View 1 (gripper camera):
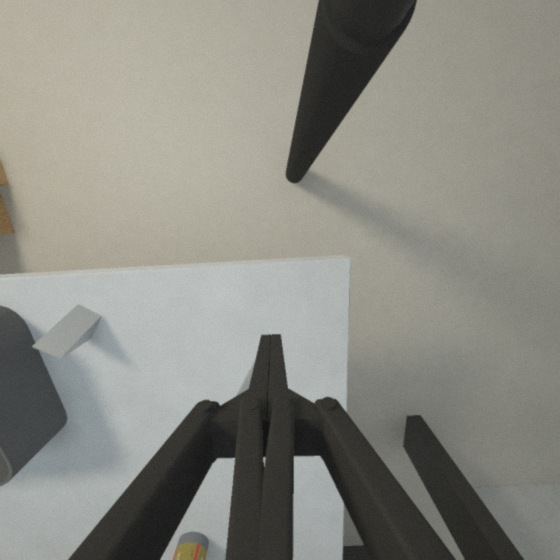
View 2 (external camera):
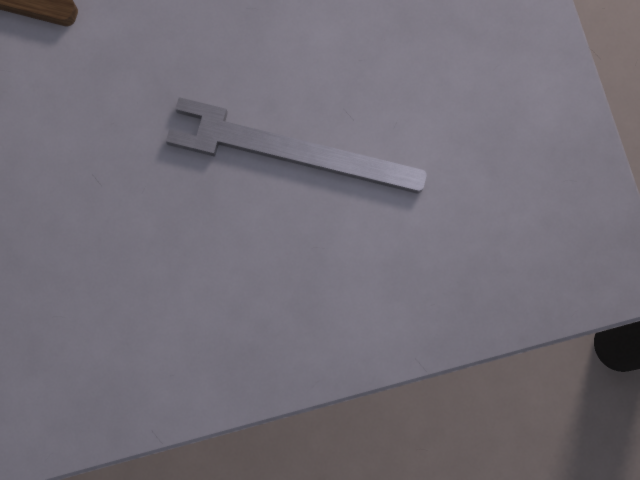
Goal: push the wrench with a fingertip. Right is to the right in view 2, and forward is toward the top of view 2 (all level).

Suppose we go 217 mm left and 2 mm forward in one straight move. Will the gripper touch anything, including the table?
No
